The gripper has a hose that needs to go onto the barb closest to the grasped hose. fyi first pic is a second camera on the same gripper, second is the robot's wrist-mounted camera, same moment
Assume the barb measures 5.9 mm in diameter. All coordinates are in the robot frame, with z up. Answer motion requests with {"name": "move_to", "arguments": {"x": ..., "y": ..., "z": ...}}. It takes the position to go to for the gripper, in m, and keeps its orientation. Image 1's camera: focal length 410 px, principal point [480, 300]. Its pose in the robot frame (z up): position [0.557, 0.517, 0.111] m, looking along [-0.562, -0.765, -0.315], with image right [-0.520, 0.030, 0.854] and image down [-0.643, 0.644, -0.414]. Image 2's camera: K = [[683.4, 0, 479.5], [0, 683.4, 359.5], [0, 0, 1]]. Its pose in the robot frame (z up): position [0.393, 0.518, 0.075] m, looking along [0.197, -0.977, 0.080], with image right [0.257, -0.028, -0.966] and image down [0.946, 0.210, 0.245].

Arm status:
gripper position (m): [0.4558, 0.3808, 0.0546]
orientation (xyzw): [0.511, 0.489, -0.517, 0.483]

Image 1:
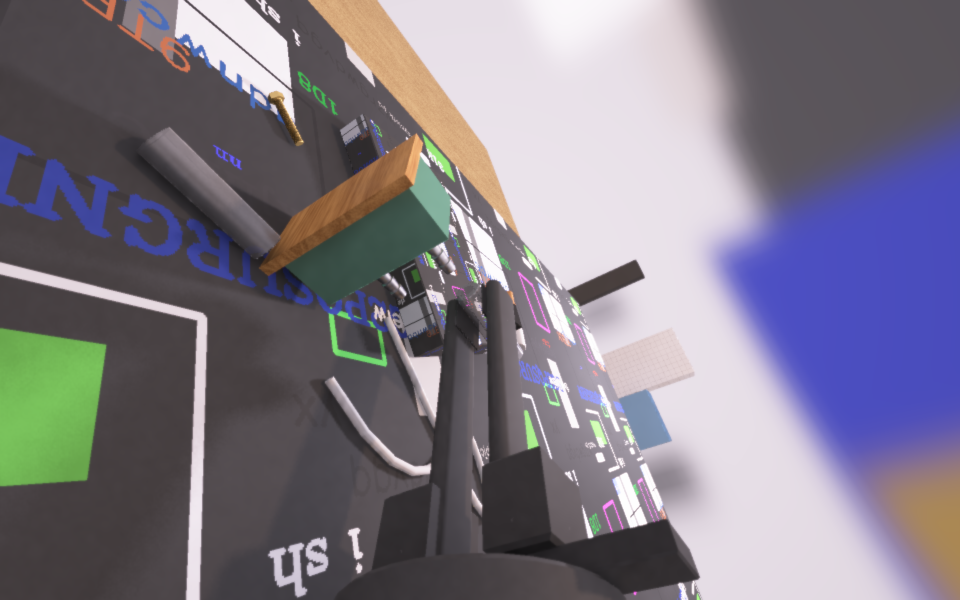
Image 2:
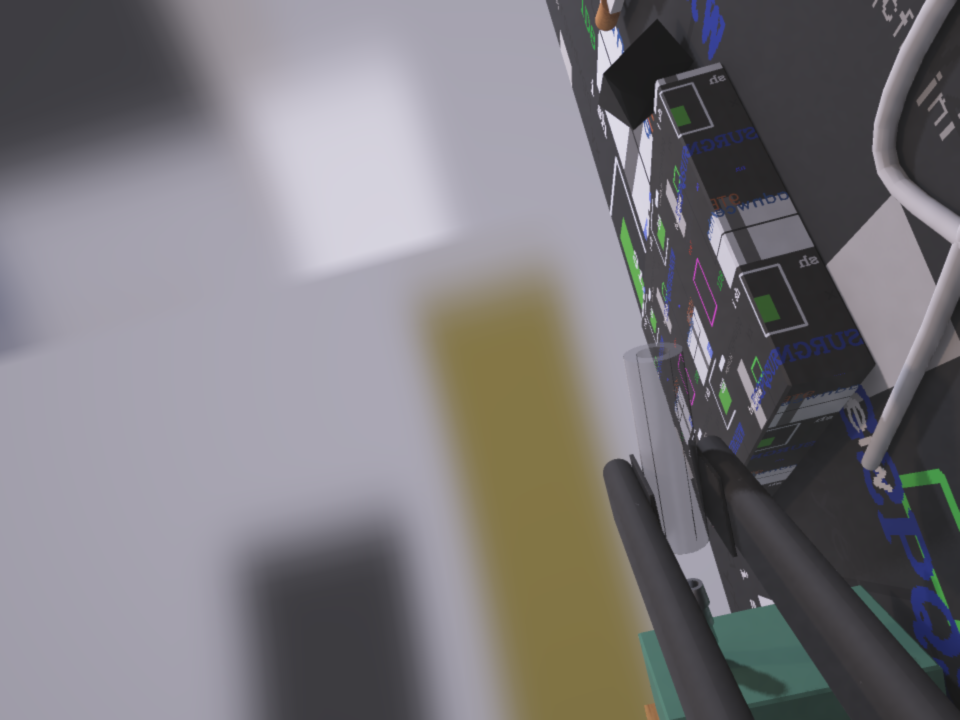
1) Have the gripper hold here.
{"name": "move_to", "arguments": {"x": 0.4558, "y": 0.3808, "z": 0.0546}}
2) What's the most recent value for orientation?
[0.511, 0.489, -0.517, 0.483]
